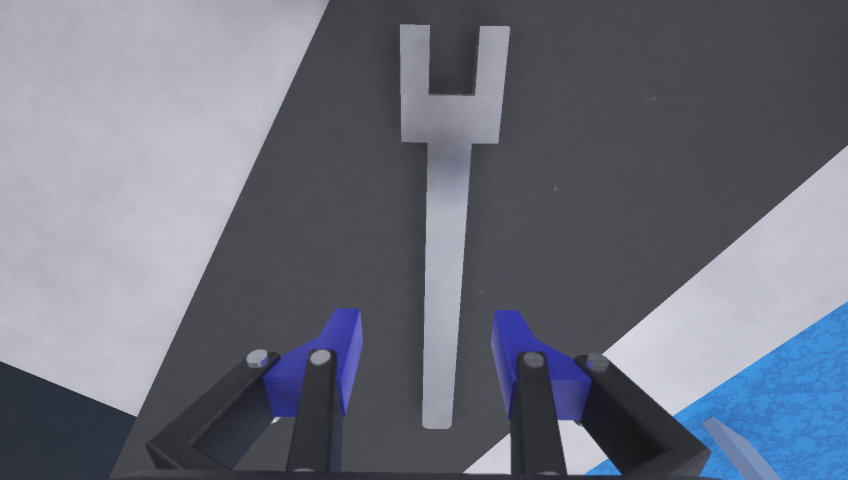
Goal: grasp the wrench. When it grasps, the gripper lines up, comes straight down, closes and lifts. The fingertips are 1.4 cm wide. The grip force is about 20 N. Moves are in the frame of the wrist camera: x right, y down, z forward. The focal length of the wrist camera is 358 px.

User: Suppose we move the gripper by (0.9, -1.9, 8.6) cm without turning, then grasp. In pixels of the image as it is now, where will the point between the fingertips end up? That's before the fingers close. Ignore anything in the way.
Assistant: (441, 253)

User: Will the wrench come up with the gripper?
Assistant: Yes

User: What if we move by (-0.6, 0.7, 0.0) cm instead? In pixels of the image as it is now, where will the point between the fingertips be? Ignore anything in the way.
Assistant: (406, 348)

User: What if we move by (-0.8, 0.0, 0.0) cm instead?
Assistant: (402, 327)

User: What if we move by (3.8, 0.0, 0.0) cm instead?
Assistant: (550, 327)

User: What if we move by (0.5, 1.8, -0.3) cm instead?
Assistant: (442, 390)

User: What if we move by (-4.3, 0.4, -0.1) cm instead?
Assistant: (284, 340)

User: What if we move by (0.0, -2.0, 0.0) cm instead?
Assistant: (426, 261)

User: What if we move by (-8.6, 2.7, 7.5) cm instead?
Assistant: (259, 343)

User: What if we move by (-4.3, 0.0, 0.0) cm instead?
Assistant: (284, 326)
